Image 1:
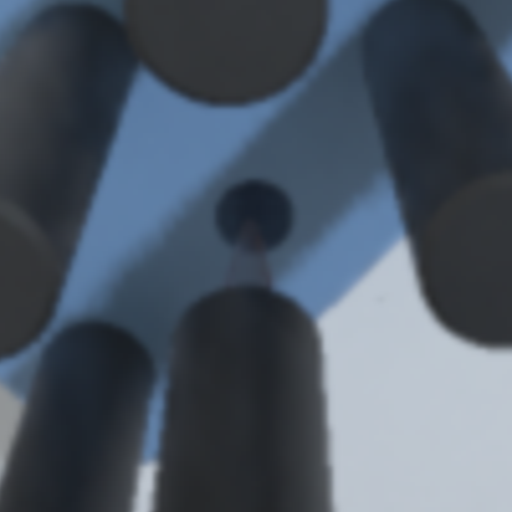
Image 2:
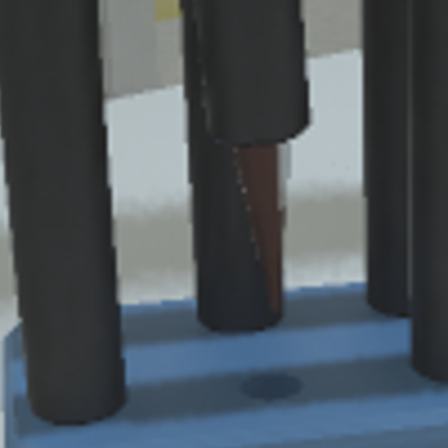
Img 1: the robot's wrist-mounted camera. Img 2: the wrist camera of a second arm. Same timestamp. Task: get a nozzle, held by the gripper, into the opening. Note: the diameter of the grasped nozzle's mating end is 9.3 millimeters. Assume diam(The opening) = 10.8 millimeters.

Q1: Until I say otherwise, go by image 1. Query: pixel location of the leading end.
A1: (250, 228)
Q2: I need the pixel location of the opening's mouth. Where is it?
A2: (254, 217)
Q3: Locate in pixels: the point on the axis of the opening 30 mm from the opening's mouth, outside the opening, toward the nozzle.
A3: (253, 303)
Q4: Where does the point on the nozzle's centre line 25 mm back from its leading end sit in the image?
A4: (247, 321)
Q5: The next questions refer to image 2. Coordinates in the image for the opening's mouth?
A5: (271, 386)
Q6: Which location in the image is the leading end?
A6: (276, 310)
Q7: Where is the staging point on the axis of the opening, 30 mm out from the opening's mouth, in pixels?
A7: (264, 212)
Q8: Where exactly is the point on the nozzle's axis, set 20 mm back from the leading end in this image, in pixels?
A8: (265, 196)
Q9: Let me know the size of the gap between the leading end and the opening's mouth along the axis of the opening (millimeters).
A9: 12
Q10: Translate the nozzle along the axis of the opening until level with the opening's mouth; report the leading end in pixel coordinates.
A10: (279, 380)
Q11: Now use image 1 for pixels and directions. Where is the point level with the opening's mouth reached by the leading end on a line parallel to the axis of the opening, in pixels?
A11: (251, 197)
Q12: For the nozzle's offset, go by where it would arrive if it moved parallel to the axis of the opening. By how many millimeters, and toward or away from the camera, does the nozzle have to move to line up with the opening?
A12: 3 mm away from the camera.
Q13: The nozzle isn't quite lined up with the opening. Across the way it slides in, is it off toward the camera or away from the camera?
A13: toward
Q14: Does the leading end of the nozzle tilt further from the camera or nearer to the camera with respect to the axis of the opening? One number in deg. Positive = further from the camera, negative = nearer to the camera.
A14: -5
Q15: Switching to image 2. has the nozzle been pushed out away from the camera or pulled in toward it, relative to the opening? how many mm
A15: pushed out away from the camera, 3 mm
